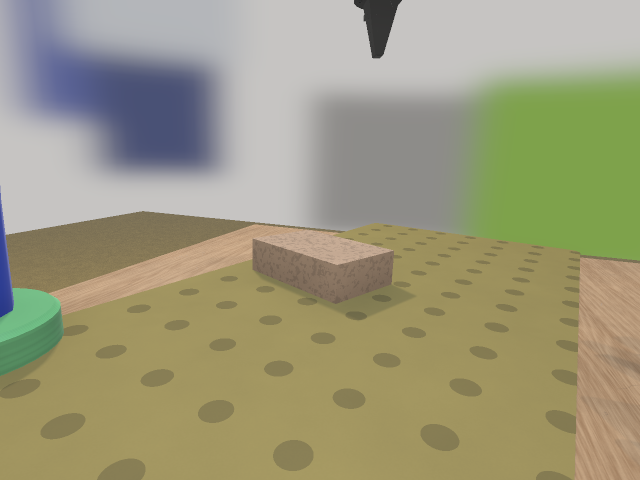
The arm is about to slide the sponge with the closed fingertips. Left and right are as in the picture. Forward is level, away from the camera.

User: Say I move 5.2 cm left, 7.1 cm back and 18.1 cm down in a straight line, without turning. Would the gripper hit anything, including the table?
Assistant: Yes
